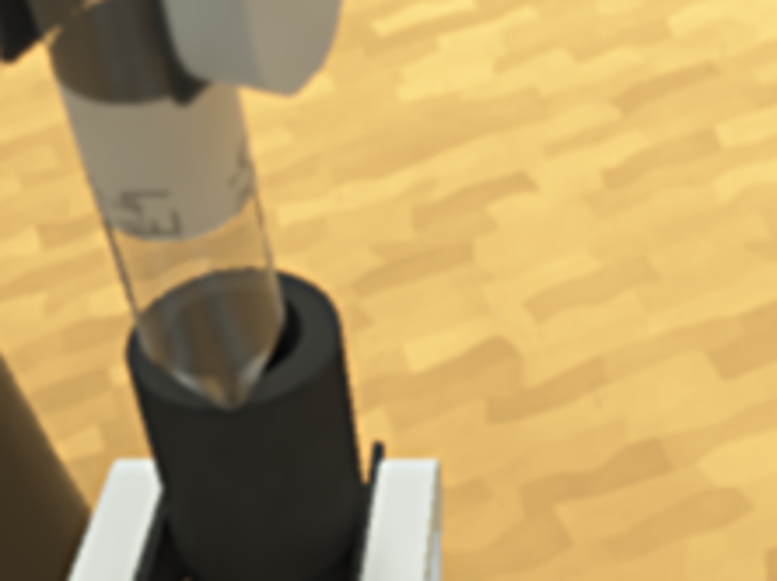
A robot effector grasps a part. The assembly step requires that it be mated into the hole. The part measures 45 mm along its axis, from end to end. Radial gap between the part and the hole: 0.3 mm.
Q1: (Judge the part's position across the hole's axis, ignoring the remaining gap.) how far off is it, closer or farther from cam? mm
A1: closer, 6.8 mm
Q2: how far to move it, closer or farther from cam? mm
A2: farther, 6.8 mm
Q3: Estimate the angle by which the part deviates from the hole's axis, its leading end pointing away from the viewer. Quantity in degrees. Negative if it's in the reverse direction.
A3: 7.8
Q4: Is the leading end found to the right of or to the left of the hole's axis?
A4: Left
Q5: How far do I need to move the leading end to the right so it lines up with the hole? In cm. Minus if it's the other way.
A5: 0.11
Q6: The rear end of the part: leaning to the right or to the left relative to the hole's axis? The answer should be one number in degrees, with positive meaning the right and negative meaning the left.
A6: -1.4
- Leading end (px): (231, 395)
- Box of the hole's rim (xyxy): [163, 288, 302, 383]
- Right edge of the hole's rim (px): (301, 319)
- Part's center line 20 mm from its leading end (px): (182, 209)
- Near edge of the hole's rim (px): (243, 380)
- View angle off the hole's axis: 47.5°
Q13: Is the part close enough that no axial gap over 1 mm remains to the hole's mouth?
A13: Yes
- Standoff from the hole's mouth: 0.03 cm
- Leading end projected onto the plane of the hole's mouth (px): (231, 398)
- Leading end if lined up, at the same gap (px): (232, 330)
